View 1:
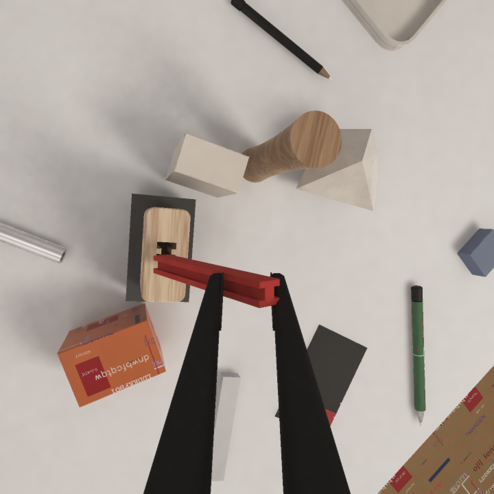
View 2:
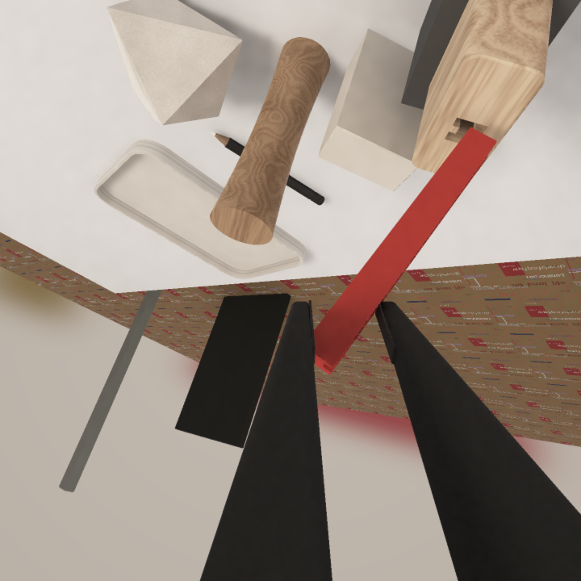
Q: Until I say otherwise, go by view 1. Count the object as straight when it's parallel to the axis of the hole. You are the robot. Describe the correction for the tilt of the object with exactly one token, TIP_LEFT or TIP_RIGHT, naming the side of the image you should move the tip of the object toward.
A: TIP_RIGHT

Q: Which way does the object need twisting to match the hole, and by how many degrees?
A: Clockwise, 4°

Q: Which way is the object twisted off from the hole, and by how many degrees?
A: Counterclockwise, 4°

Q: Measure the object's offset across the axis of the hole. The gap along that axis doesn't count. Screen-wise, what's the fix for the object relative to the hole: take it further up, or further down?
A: Take it further up on the screen.

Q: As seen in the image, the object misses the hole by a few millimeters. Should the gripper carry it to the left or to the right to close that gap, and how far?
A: To the right, 3.3 mm

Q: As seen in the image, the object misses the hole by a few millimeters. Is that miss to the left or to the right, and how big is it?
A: To the left, 3.3 mm
